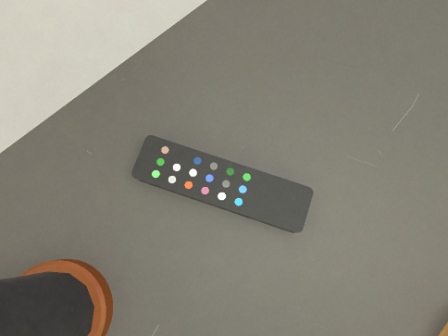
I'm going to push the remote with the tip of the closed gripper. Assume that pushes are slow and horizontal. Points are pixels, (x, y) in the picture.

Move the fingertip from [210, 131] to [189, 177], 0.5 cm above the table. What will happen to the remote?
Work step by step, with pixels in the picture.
In the picture, it goes mostly down.
The center of mass is at [222, 184].
The push's line passes left of the center of mass.
Pushing down, left of the center of mass, turns it counterclockwise.
Answer: It slides, and turns counterclockwise by about 20° (seen from above).
